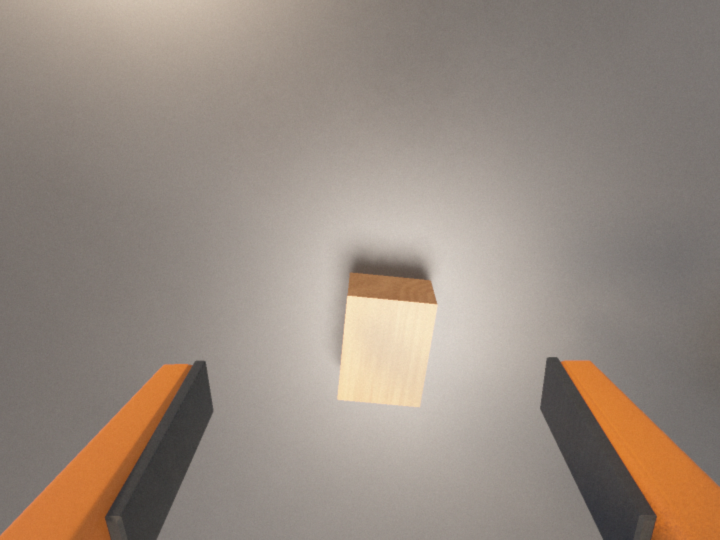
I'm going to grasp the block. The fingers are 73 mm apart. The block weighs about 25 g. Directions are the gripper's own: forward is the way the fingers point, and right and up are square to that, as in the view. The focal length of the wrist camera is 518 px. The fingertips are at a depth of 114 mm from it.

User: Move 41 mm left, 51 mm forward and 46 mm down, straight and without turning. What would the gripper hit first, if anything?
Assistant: Nothing

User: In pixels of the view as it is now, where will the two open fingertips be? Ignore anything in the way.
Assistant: [151, 411] and [361, 409]

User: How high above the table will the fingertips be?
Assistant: 60 mm

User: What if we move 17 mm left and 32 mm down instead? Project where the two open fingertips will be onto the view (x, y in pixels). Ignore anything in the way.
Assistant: [158, 496] and [456, 495]

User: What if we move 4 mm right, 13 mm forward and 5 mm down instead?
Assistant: [242, 371] and [540, 369]

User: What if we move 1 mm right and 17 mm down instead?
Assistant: [225, 446] and [540, 445]

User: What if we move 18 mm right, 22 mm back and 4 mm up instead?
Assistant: [271, 439] and [685, 437]

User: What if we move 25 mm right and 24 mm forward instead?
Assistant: [331, 330] and [611, 327]

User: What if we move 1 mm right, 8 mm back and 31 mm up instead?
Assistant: [181, 269] and [579, 263]

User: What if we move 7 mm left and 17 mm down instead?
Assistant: [191, 445] and [505, 443]
